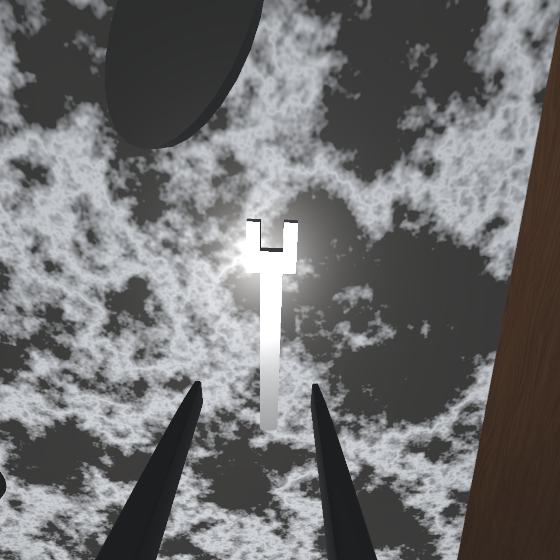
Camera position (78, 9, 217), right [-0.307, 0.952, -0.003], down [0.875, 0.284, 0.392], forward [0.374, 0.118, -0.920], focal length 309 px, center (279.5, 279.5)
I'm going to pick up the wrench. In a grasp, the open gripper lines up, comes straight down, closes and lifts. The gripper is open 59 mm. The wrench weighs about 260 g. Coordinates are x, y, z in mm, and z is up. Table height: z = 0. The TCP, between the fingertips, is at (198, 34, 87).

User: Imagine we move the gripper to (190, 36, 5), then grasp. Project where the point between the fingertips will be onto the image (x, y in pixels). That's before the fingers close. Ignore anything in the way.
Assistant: (269, 309)

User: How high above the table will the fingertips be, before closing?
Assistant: 5 mm

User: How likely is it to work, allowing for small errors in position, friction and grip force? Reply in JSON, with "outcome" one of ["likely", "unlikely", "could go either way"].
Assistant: {"outcome": "likely"}

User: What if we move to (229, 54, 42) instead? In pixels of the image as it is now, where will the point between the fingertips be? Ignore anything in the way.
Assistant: (276, 386)

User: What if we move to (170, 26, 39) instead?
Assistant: (263, 304)

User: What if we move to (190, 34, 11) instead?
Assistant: (266, 312)

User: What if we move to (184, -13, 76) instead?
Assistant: (181, 339)
